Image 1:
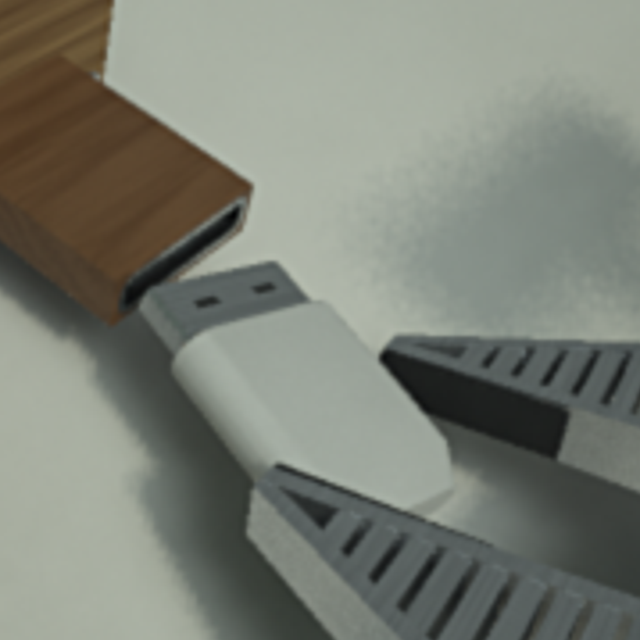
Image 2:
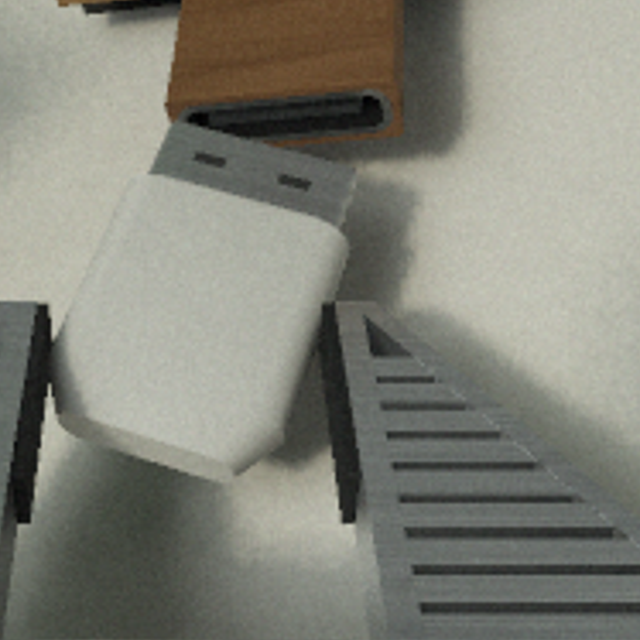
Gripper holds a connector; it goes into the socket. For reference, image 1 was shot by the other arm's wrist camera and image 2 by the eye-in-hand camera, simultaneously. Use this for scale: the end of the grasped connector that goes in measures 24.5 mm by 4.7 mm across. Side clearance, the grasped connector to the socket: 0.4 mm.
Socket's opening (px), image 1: (184, 253)
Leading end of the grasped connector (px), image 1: (210, 283)
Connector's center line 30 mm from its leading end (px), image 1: (342, 446)
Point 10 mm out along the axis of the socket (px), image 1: (239, 293)
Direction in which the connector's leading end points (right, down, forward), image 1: [-0.50, -0.68, 0.53]
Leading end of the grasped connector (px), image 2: (262, 153)
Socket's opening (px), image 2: (283, 119)
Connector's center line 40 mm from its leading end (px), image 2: (151, 428)
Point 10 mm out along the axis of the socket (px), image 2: (279, 177)
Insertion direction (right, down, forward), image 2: [0.11, -0.79, 0.60]
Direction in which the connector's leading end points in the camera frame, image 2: [0.33, -0.81, 0.49]
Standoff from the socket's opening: 6 mm
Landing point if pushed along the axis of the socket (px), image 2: (266, 117)
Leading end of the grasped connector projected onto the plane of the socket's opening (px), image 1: (175, 257)
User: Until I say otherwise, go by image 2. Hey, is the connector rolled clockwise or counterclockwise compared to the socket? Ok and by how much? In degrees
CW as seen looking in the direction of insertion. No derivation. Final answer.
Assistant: Clockwise, 13°
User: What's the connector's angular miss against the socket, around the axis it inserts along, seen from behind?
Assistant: 13 degrees clockwise
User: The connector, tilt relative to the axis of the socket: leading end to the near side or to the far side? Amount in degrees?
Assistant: Near side, 6°
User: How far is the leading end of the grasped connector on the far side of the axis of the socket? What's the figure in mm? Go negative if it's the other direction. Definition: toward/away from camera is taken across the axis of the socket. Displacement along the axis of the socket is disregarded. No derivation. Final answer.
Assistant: 0
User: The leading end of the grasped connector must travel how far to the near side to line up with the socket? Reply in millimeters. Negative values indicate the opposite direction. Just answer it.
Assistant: 0
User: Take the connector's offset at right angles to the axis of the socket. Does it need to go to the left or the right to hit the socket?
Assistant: right
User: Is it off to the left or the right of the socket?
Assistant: left
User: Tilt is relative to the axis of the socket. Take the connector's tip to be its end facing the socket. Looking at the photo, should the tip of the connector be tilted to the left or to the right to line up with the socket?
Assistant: To the left.
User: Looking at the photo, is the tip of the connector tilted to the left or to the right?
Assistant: To the right.
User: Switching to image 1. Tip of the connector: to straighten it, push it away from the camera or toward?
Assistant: Toward
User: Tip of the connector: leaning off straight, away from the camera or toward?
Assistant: Away
